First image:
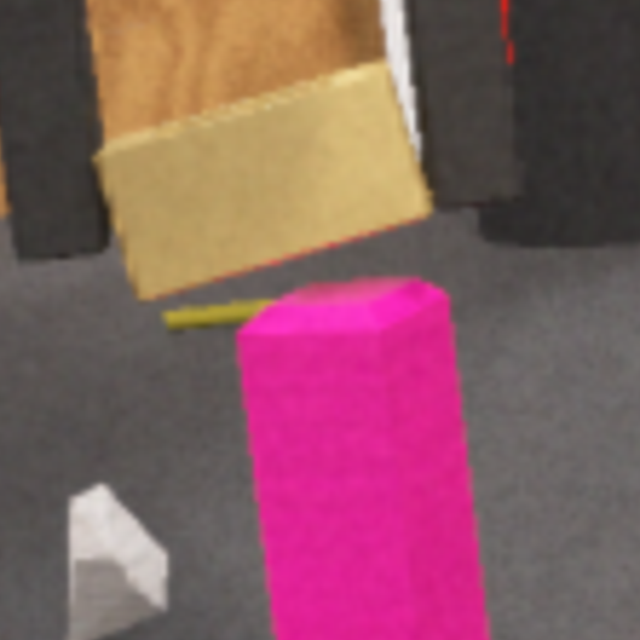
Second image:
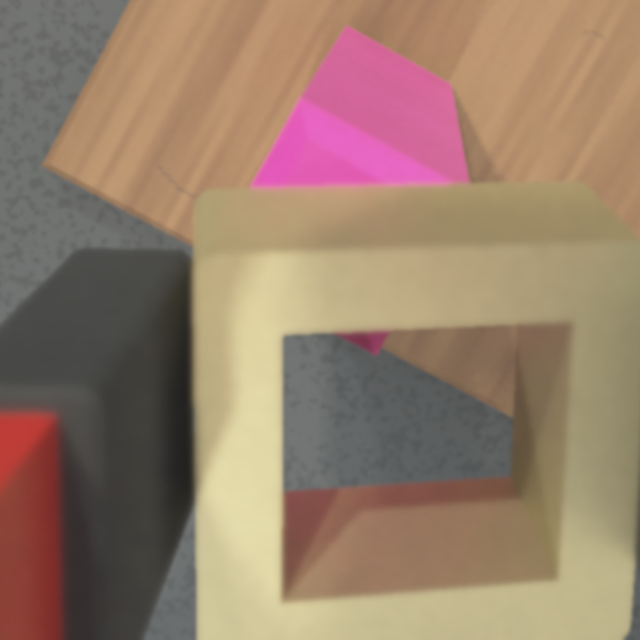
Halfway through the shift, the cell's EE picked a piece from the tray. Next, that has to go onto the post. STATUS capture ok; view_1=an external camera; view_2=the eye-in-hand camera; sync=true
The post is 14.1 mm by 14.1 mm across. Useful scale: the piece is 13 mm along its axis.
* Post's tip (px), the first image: [340, 292]
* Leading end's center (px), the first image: [286, 246]
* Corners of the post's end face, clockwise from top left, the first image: [264, 306], [316, 282], [415, 278], [366, 303]
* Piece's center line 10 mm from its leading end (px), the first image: [255, 141]
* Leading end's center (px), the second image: [394, 371]
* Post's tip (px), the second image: [336, 235]
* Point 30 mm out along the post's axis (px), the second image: [298, 385]
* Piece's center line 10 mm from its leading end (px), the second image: [417, 437]
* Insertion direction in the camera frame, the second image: [-0.03, -0.15, 0.99]
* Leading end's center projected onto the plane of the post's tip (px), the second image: [395, 355]
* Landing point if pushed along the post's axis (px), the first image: [291, 281]

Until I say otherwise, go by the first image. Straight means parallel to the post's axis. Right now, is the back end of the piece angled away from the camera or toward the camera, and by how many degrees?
Away from the camera, 4 degrees

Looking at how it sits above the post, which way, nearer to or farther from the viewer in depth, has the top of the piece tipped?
Away from the viewer

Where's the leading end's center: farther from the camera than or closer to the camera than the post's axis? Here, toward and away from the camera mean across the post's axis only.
Farther

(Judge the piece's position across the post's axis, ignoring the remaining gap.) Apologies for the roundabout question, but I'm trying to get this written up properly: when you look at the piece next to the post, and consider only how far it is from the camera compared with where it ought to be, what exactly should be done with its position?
Move it closer to the camera

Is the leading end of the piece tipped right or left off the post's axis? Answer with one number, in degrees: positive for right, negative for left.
9

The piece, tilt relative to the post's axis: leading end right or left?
Right

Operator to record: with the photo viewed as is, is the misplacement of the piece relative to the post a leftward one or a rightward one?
Leftward

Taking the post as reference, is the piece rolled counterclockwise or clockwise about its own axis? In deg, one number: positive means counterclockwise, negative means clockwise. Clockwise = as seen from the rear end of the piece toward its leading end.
28

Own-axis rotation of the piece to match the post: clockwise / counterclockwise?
Clockwise
